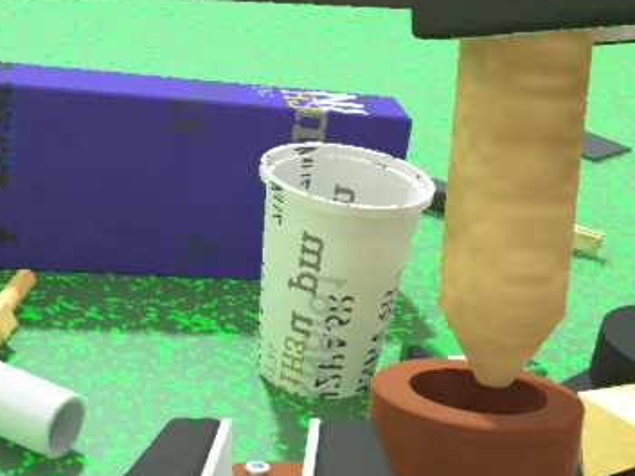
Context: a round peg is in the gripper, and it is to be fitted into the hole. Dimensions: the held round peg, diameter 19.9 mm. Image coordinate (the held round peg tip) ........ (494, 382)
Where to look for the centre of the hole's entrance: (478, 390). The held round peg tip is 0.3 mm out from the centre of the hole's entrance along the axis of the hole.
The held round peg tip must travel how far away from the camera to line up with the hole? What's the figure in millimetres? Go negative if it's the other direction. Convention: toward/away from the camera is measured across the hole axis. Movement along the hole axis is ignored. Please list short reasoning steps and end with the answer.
Tip at (494, 382), hole at (478, 390)
Gap along the axis ≈ 0.3 mm
Pushed straight in, it lands at (494, 384)
Its miss has a component of 8.5 px further from the camera
Scale that way ≈ 1.91 px/mm
Offset = 8.5 / 1.91 = 4.5 mm
Final answer: -4.5
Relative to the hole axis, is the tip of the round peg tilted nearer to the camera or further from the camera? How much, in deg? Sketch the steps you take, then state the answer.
If it were straight, the round peg would be seen about 73° from end-on
It's seen about 75° from end-on
Its back end leans 75 - 73 = 2° further from the camera, so its tip points nearer to the camera
Final answer: Nearer, 2°
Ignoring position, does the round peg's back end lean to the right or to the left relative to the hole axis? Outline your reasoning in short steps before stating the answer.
Tip at (494, 382)
50 mm back along its center line: (523, 60)
If it were straight, that would be at (539, 62)
The difference has a component of 15.3 px to the left
At about 6.76 px/mm, that's 15.3 / 6.76 = 2.3 mm
Its back end leans asin(2.3 / 50) = 3° that way, so its tip points to the right
Final answer: Left
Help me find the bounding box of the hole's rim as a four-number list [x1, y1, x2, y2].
[408, 368, 548, 414]
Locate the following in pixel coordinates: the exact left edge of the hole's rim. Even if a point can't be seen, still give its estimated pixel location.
(409, 380)
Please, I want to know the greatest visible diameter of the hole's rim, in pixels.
140 px
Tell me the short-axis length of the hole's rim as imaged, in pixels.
42 px
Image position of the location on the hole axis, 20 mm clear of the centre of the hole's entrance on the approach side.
(495, 264)
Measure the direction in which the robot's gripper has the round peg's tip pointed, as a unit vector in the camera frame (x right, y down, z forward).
[-0.07, 0.98, 0.19]
